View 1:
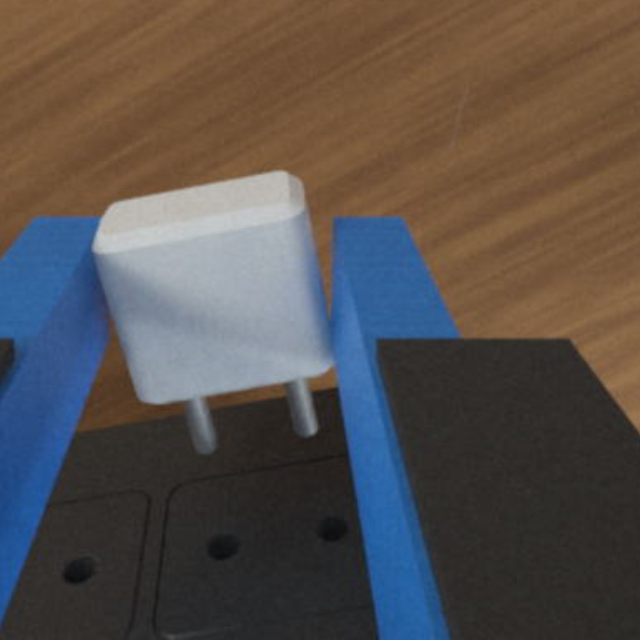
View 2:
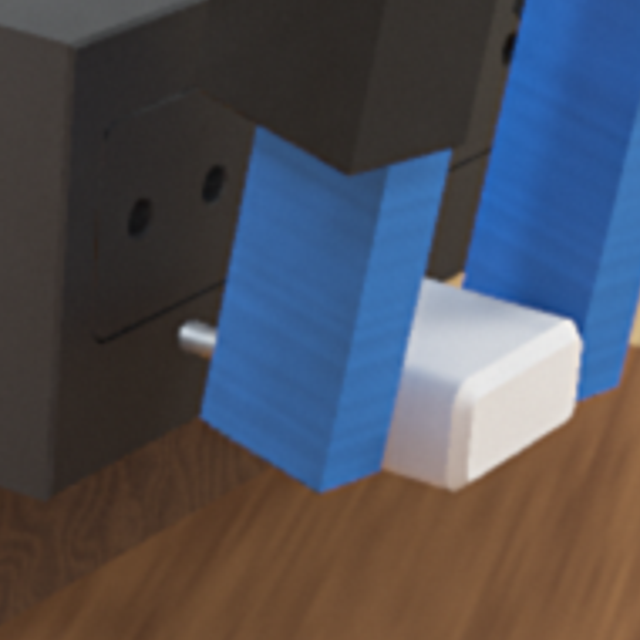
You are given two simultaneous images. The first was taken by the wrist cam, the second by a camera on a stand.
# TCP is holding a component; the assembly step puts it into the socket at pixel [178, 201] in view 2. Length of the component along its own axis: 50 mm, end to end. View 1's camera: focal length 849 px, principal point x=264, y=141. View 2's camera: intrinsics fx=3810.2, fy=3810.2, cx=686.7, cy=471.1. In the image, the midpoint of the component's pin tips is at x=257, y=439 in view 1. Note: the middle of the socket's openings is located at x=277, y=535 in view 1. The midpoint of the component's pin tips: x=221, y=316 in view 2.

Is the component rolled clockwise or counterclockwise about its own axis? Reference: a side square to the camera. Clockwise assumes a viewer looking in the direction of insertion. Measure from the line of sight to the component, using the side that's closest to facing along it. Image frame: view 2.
counterclockwise
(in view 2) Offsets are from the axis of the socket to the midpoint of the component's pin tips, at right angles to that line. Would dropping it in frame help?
No
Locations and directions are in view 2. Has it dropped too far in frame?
Yes
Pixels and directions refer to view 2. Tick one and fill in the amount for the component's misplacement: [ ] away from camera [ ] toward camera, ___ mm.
Away from camera, 9 mm
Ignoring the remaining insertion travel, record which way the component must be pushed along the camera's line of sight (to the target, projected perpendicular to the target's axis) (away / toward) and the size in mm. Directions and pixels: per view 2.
Toward, 9 mm
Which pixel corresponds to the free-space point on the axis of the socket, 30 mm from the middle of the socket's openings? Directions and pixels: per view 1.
x=241, y=395
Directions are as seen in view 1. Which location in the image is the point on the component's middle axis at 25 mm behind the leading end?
x=228, y=328
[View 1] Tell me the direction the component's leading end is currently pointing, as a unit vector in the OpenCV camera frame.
[0.20, 0.91, 0.36]
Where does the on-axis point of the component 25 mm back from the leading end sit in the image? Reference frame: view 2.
x=370, y=361
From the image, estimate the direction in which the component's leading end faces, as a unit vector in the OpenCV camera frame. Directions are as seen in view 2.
[-0.89, -0.27, 0.37]
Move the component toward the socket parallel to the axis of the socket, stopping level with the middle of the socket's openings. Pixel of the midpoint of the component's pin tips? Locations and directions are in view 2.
x=179, y=303
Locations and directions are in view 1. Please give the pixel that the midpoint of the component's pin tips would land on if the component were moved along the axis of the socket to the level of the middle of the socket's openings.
x=264, y=468
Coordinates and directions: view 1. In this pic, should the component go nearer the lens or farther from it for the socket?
Nearer
